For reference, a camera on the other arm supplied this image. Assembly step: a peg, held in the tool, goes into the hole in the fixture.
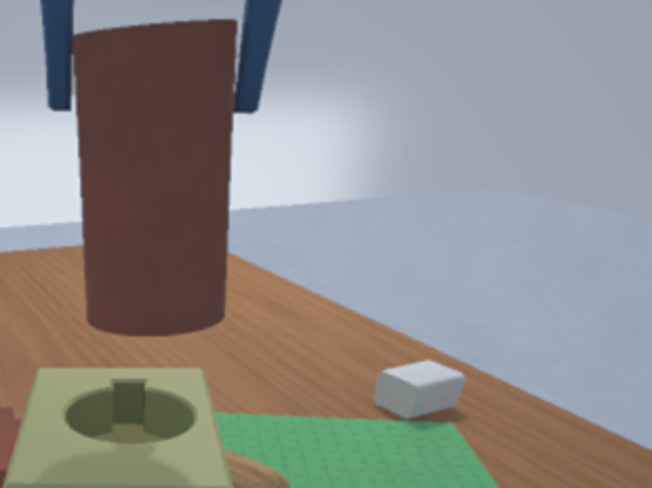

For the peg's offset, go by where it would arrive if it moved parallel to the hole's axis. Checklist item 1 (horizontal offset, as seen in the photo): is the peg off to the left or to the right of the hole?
Right
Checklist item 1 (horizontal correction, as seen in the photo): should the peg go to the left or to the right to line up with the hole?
Left
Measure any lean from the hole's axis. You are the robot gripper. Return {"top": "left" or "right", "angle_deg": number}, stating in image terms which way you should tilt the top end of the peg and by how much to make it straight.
{"top": "right", "angle_deg": 3}
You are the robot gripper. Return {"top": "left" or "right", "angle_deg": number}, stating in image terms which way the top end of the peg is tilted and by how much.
{"top": "left", "angle_deg": 3}
